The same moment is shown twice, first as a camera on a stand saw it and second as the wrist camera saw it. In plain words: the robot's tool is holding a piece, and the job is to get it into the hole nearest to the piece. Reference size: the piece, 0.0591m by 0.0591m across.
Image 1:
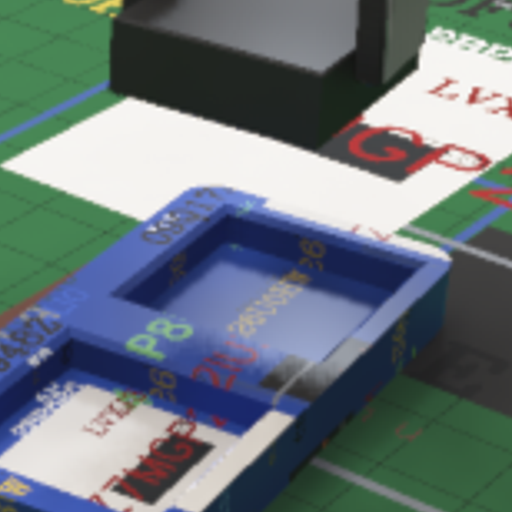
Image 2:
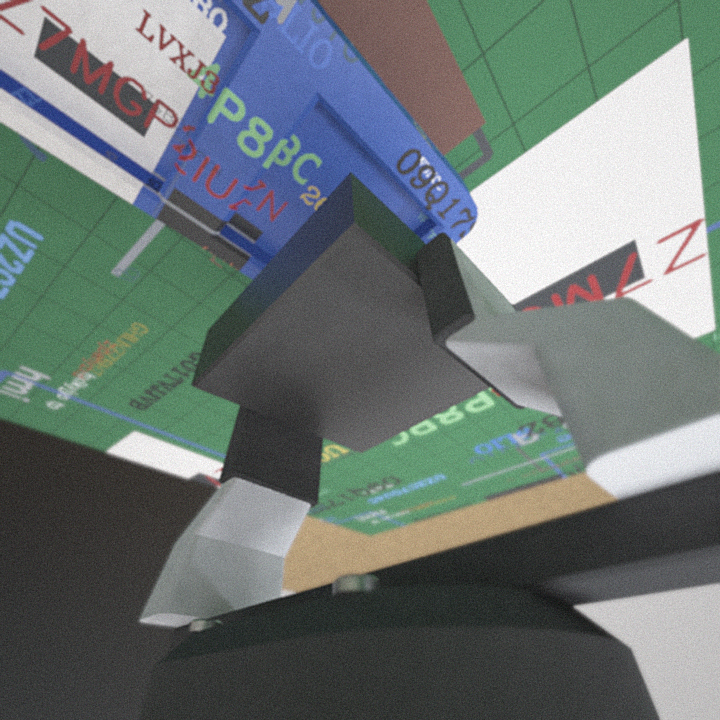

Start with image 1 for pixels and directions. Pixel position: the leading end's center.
(265, 82)
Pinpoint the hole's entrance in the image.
(270, 278)
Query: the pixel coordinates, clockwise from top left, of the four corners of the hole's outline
(118, 294), (227, 207), (418, 263), (318, 358)
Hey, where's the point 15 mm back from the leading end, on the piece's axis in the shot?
(270, 27)
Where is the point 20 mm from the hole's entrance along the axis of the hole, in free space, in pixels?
(274, 211)
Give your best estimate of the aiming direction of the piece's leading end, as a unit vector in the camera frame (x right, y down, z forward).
[-0.04, 0.81, 0.59]
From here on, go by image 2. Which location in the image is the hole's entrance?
(328, 232)
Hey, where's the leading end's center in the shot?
(355, 321)
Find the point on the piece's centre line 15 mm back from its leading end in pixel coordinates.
(358, 361)
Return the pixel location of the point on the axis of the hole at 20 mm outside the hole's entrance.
(328, 262)
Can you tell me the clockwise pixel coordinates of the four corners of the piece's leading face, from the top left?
(350, 175), (497, 314), (358, 400), (212, 327)
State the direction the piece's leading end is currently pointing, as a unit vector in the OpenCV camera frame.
[-0.05, -0.76, 0.65]
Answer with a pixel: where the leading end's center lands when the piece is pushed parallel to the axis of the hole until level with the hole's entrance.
(349, 226)
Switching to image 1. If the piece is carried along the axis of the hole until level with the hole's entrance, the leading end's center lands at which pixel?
(254, 265)
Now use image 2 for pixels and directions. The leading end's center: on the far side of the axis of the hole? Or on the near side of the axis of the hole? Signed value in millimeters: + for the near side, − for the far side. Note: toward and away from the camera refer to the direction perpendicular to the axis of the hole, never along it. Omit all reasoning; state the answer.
2
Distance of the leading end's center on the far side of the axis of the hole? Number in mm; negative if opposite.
-2
